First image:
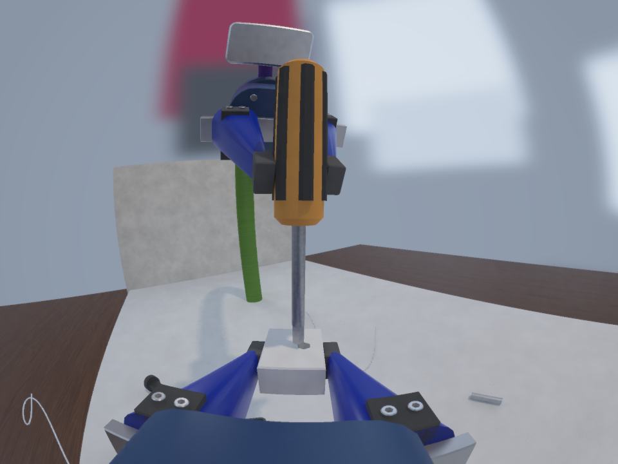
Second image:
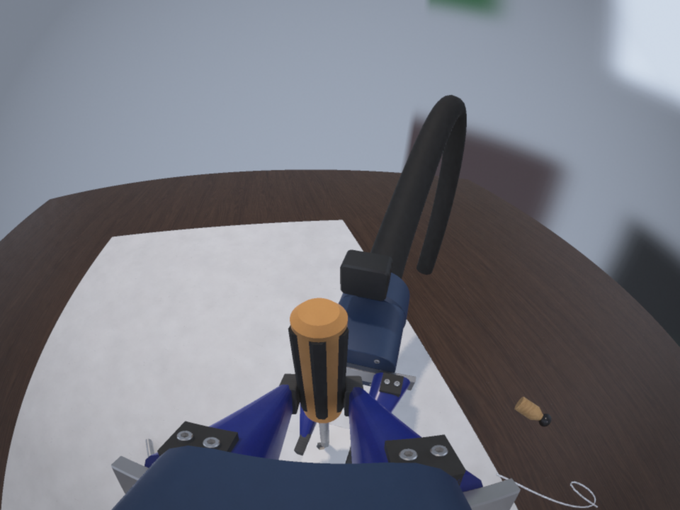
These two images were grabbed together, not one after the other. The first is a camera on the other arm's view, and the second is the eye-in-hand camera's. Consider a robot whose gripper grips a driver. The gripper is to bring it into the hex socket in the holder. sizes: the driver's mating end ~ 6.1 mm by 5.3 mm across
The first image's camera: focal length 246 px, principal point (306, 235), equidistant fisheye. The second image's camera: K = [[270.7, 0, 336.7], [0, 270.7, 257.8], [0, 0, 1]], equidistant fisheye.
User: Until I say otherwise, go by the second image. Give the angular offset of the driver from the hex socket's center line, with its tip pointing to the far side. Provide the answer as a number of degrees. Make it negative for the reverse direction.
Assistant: -3
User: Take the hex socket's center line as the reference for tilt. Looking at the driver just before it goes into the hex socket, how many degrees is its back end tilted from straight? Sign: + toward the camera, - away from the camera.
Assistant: -3°
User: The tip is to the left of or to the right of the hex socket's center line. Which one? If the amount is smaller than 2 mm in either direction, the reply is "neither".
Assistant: Right
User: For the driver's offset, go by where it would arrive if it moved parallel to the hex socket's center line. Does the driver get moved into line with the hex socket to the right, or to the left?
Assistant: left
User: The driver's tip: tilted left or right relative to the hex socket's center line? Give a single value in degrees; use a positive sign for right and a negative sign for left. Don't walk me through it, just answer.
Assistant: 0
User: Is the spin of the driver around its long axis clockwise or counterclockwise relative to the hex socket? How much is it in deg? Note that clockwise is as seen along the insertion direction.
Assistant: Hard to tell from this view: somewhere between 2° clockwise and 29° counterclockwise. I'd look again from closer, or from another side.
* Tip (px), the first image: (298, 341)
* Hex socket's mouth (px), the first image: (303, 345)
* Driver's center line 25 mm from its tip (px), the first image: (298, 295)
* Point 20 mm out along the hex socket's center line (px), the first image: (303, 309)
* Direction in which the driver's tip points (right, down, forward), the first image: [-0.01, 0.99, 0.14]
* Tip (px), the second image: (325, 444)
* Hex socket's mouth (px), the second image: (321, 445)
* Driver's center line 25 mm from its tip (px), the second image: (324, 431)
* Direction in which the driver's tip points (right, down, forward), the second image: [-0.01, 0.87, 0.50]
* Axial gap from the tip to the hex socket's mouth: 3 mm
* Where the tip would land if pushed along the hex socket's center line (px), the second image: (325, 445)
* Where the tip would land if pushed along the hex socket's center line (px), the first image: (298, 346)
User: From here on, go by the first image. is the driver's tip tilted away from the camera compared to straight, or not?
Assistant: yes
